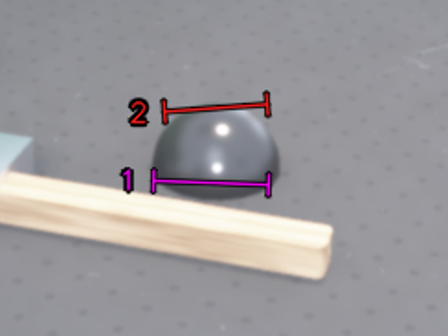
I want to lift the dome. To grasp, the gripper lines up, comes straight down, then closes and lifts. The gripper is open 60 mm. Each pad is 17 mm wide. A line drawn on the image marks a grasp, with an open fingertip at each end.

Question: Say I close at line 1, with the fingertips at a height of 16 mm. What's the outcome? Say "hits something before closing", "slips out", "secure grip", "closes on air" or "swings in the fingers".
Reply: closes on air
